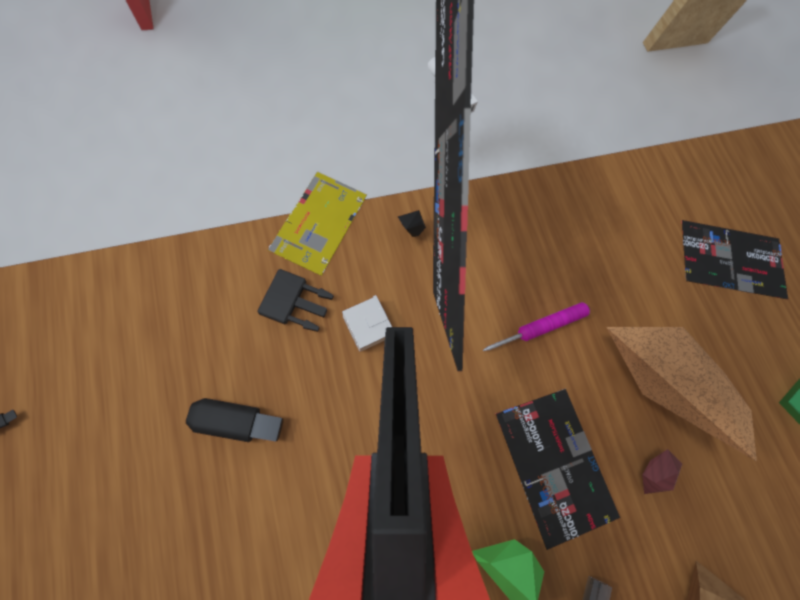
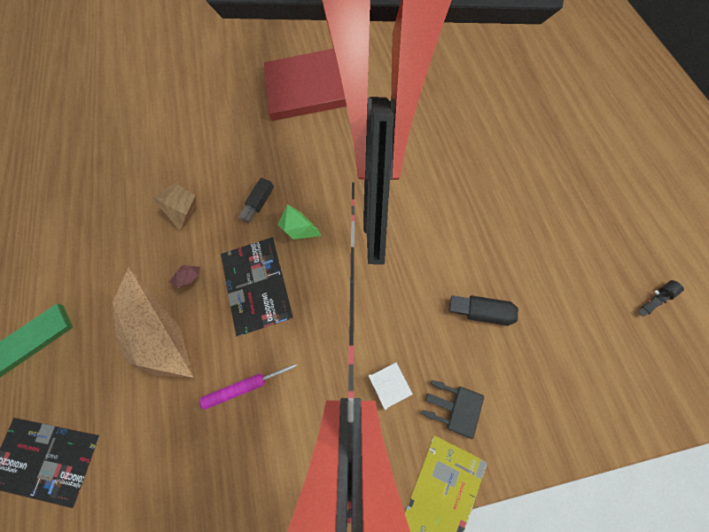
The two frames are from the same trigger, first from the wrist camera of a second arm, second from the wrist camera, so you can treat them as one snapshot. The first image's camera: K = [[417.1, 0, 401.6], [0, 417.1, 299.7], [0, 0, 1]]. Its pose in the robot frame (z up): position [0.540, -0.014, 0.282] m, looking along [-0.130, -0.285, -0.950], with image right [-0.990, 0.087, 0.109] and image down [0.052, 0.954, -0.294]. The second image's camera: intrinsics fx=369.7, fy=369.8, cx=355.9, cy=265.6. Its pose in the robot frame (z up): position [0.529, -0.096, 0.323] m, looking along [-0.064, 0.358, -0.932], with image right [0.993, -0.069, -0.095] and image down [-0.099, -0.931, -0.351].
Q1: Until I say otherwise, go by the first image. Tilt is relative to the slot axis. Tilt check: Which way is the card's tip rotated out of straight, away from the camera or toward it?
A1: The tip is rotated 7.5° toward the camera.
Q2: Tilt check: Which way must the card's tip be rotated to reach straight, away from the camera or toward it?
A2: The tip must be rotated 7.5° away from the camera.
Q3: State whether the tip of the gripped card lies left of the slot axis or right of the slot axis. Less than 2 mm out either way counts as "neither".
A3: right
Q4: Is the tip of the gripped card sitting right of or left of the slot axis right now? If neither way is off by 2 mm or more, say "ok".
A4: right
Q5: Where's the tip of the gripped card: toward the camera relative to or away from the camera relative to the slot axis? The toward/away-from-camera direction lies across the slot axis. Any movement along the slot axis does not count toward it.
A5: away
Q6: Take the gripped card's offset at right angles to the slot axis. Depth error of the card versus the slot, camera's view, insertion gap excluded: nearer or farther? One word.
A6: farther
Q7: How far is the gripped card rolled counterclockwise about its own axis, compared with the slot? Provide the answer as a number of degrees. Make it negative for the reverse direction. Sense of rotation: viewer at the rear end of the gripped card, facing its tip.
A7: 0.0
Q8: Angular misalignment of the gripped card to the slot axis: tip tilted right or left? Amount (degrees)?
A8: 1.2 degrees right
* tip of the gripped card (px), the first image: x=443, y=321
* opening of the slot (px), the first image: x=399, y=394
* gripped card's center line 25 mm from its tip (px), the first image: x=445, y=210
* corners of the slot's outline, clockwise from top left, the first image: x=394, y=330, x=404, y=330, x=408, y=516, x=389, y=516
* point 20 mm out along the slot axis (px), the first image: x=399, y=301
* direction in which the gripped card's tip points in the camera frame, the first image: [0.01, 0.96, 0.26]
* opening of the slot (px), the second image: x=379, y=197
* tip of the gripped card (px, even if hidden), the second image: x=352, y=245
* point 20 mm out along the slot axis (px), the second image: x=382, y=216
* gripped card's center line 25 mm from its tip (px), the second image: x=352, y=286
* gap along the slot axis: 7.4 mm
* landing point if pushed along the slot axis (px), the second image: x=352, y=238
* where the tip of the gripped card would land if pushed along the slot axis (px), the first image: x=442, y=349
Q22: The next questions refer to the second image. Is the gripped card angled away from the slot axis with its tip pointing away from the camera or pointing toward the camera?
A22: toward
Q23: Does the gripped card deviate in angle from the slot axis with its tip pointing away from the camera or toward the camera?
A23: toward
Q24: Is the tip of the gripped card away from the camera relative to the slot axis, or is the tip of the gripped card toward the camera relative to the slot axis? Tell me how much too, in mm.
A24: 17.0 mm away
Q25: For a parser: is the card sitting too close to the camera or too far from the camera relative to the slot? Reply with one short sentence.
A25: It is too far from the camera.
